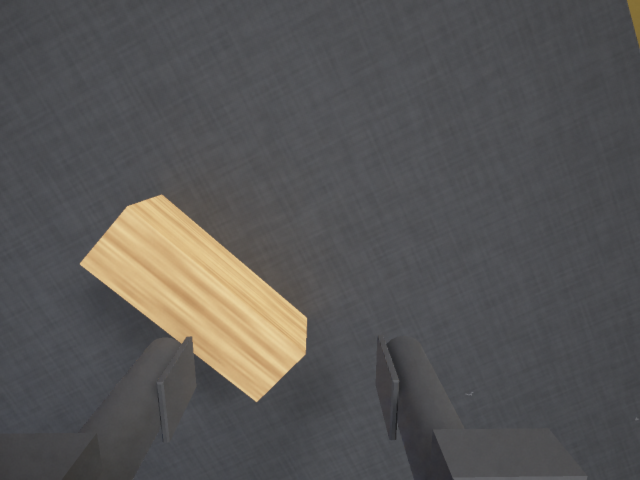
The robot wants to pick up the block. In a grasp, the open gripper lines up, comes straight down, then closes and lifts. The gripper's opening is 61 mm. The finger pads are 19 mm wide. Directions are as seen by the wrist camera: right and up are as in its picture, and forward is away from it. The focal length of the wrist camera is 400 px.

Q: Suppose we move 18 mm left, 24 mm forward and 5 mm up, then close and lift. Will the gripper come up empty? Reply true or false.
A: false

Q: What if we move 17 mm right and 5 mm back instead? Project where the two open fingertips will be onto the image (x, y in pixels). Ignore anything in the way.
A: (241, 366) and (429, 364)

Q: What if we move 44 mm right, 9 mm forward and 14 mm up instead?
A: (325, 314) and (494, 313)

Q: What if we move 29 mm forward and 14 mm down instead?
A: (217, 375) and (366, 373)
